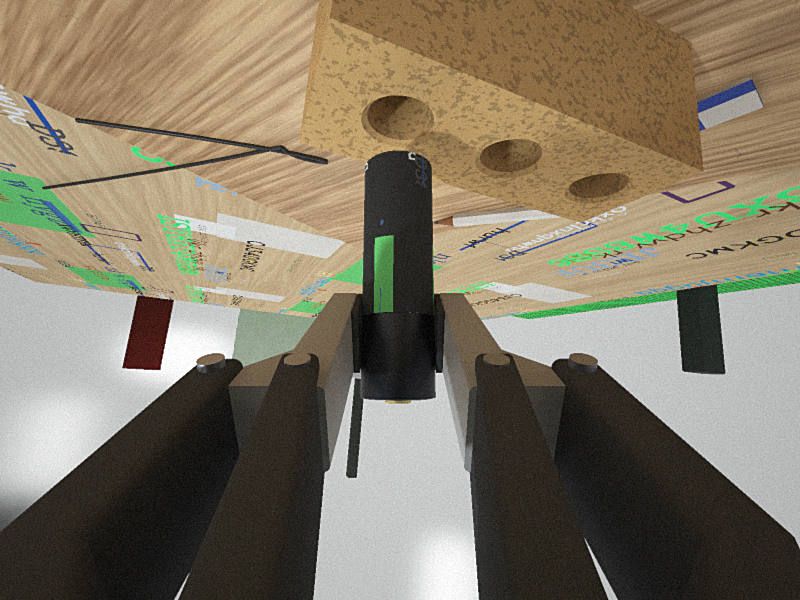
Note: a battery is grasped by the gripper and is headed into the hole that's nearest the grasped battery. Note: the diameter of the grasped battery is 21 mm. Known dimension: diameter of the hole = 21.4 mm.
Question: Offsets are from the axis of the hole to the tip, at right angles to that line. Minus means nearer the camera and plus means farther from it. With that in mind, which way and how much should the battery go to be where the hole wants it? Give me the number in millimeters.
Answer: -1.8 mm
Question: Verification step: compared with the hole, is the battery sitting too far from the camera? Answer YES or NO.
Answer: YES
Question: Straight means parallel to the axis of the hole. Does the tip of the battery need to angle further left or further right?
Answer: Further right
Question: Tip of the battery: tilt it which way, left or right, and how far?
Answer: 4° to the right
